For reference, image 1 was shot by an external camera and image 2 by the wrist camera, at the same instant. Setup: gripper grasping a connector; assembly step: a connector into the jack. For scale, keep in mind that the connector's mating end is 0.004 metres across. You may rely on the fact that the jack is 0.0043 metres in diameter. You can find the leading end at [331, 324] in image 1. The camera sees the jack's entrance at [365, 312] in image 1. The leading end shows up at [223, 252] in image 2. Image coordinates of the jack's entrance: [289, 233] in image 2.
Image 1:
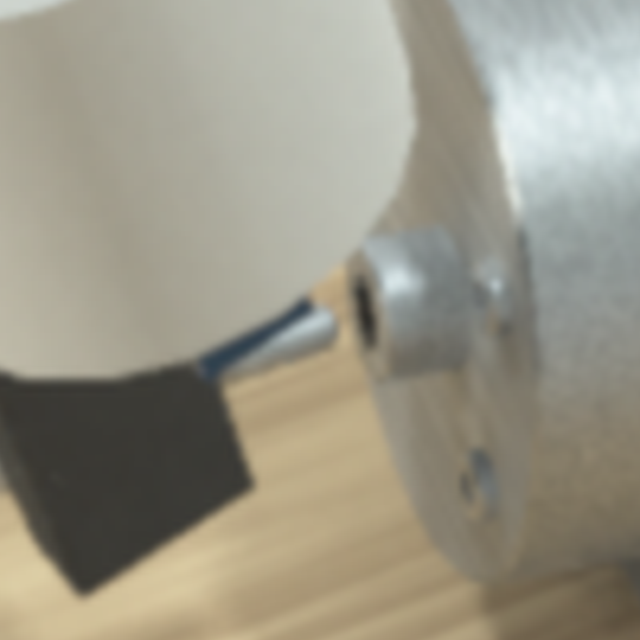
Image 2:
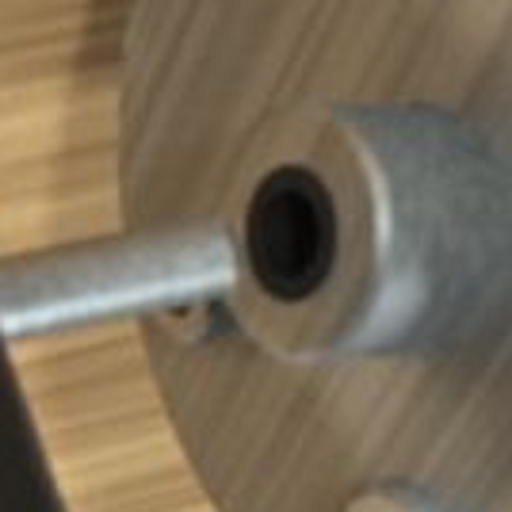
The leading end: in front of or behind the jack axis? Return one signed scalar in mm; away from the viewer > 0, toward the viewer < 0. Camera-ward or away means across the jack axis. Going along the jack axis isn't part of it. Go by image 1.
-1
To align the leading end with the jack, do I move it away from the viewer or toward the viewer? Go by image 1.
away
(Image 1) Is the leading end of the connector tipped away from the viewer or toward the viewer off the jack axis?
away
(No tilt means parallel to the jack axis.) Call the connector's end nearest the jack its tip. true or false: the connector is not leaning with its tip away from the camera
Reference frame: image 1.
false
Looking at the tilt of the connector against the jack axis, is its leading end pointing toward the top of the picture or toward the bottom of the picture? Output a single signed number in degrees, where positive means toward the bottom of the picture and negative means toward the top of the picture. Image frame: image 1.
-8.7
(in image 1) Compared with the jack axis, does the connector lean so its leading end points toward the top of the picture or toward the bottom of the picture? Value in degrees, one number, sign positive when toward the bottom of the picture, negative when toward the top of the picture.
-8.7
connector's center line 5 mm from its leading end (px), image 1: [280, 342]
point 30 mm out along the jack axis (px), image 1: [27, 371]
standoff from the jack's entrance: 3 mm
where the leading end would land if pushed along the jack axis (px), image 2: [282, 250]
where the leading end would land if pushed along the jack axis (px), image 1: [369, 317]
